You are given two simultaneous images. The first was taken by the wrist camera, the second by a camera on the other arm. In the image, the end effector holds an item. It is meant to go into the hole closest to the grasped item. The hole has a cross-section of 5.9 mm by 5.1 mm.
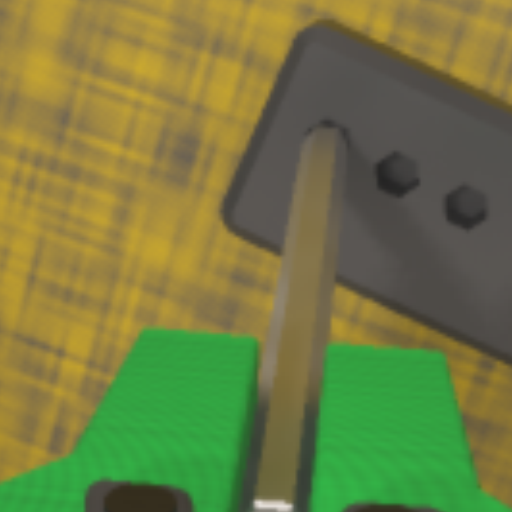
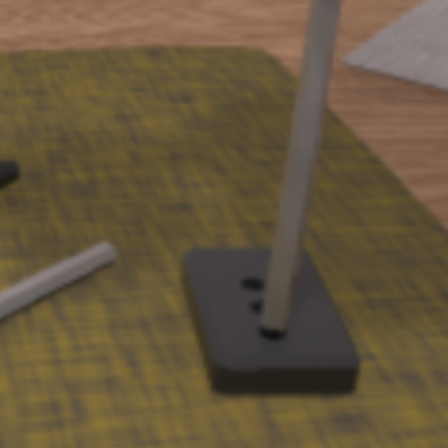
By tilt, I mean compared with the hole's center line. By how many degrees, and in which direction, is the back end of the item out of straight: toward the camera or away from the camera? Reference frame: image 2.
9°, away from the camera

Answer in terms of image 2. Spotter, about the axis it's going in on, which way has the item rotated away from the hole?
Counterclockwise

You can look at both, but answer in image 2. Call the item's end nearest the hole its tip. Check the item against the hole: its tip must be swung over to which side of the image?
Right

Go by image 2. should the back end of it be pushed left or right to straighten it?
left
